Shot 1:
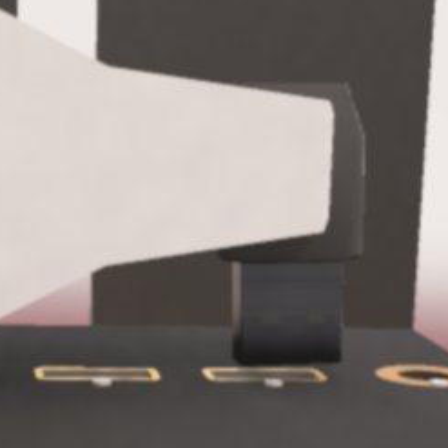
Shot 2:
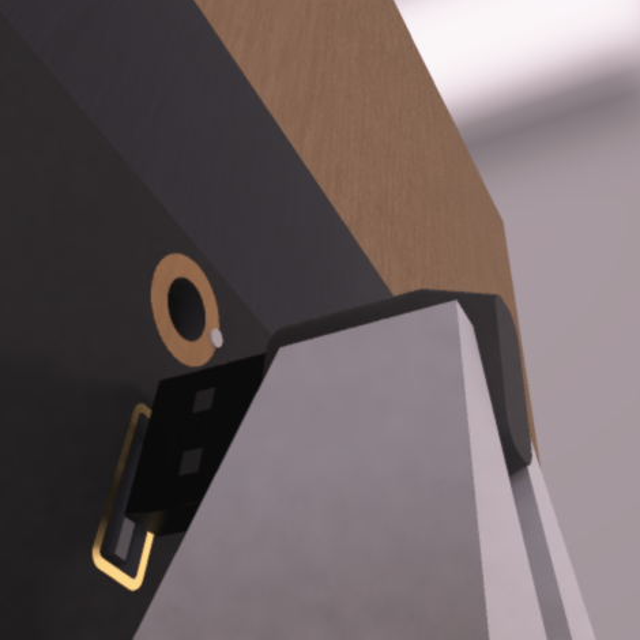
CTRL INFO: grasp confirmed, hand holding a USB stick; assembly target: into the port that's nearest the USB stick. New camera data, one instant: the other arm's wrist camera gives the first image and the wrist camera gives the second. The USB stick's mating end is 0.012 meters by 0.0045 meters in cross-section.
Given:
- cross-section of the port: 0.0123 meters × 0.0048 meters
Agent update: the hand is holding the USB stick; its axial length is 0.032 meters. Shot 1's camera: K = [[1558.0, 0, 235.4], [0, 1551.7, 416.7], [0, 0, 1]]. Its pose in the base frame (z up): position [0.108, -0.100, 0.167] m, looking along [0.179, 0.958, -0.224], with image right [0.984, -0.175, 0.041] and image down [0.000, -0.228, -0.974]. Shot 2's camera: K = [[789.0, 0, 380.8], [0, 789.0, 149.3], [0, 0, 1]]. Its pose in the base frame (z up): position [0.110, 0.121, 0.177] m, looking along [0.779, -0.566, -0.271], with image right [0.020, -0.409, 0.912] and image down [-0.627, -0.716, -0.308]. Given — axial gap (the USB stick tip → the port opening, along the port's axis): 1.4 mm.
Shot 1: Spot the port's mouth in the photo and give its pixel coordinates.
(264, 374)
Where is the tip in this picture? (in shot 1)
(286, 362)
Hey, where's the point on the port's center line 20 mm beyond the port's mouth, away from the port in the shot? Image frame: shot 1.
(272, 201)
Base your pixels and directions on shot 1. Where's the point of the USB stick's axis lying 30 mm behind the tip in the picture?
(290, 97)
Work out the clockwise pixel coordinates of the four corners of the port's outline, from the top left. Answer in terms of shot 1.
(208, 370), (311, 371), (321, 379), (215, 378)
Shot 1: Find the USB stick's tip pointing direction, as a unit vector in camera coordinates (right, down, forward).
[-0.01, 0.98, 0.21]
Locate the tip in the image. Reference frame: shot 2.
(156, 455)
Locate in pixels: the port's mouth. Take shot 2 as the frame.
(137, 491)
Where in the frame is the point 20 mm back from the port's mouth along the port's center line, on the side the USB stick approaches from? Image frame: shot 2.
(355, 441)
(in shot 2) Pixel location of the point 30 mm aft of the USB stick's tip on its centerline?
(491, 379)
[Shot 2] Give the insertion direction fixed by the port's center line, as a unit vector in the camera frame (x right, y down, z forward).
[-0.91, 0.31, 0.27]
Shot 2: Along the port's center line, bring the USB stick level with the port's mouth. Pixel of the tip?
(142, 458)
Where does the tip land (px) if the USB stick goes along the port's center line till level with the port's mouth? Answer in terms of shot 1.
(286, 374)
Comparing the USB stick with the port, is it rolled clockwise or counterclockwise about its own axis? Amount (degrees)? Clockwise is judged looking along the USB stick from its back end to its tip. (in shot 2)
counterclockwise, 3°
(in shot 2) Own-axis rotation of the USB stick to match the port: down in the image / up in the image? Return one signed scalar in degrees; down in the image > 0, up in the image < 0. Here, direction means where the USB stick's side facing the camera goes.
-3
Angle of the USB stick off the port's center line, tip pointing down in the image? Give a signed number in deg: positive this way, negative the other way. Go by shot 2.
-1
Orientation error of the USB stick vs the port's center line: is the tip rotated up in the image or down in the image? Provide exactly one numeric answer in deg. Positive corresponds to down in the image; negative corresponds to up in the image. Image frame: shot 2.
-1
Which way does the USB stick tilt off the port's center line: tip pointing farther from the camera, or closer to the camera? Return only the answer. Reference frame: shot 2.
farther
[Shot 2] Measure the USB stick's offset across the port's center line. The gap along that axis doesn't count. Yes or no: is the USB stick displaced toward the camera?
No
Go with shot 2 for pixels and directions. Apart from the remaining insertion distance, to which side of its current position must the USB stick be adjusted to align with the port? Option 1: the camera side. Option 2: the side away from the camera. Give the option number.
1
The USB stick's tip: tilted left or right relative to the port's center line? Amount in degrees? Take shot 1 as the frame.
right, 2°
